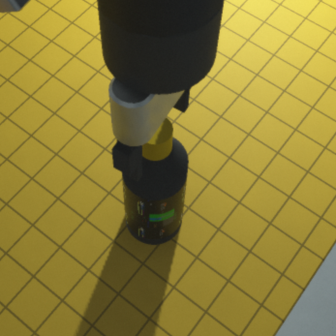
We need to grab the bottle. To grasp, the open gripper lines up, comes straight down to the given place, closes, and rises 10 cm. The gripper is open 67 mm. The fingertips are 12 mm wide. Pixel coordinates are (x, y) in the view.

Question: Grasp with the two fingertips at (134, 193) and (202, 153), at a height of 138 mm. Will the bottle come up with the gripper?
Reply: No.
